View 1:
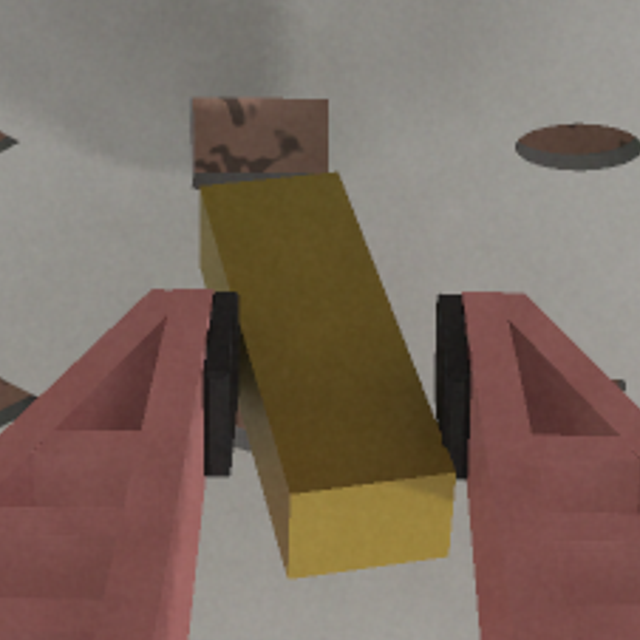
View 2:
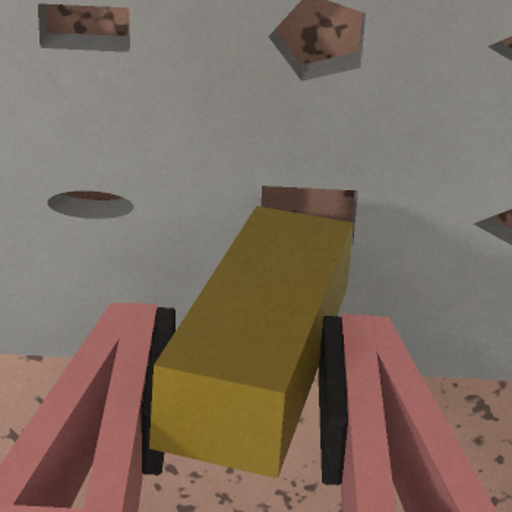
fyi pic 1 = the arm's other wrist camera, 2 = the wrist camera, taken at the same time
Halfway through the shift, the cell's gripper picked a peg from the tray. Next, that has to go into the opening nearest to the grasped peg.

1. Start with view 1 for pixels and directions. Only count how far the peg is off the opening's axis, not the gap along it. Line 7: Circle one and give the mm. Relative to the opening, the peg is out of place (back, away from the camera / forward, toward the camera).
Back, away from the camera, 3 mm
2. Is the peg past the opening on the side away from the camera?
Yes
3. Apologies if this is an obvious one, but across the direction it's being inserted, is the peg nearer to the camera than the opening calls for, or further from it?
further
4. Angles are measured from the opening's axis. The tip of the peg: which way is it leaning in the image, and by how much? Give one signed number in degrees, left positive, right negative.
15°
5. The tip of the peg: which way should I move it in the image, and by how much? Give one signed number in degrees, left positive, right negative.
-15°
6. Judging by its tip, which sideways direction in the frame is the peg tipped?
Left
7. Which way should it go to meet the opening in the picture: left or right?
Left
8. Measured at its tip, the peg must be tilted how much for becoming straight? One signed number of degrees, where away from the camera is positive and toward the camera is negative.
+13°
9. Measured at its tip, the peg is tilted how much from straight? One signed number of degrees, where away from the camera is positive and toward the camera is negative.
-13°
